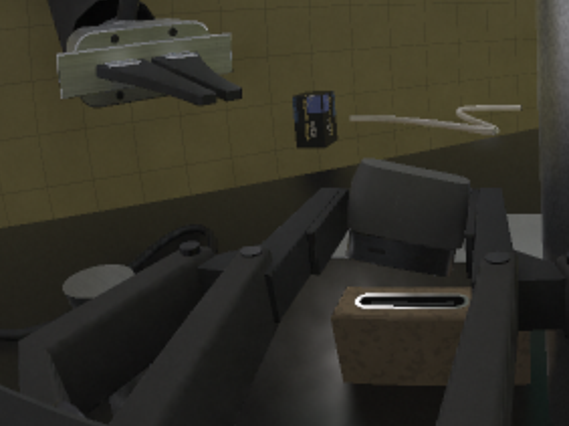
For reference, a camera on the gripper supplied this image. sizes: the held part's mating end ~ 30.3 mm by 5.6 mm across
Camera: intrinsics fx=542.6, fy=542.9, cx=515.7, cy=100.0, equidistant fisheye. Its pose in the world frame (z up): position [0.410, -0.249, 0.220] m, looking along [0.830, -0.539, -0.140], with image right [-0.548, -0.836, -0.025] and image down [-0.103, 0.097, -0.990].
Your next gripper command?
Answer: Swing the held part's upper end 14.7° left and 2.1° to the near side, pivoting on its leading end. Turn it 7.0° clockwise, as seen from its upper end. Move the held part 3 mm right and 1 mm to the near side. Then push it straight in.

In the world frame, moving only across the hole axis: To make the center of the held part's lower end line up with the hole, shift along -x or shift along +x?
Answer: -x

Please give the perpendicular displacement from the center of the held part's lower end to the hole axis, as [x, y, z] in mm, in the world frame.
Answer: [-1.9, -2.1, 0.0]

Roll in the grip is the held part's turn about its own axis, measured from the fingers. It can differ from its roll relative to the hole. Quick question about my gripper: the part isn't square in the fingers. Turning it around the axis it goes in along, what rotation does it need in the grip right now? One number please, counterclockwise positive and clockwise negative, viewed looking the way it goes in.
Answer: -7.5°

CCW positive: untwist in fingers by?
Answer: -7.5°

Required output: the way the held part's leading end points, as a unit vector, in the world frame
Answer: [0.05, 0.25, -0.97]

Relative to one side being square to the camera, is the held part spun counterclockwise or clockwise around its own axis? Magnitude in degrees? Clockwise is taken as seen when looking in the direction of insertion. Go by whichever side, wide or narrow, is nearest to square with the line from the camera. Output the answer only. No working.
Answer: 1.3° counterclockwise
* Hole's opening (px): (411, 301)
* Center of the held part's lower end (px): (398, 265)
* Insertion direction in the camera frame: [0.03, 0.99, 0.14]
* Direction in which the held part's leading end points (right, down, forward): [-0.21, 0.98, 0.04]
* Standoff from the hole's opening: 11 mm
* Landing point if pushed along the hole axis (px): (402, 300)
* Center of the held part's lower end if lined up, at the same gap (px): (408, 266)
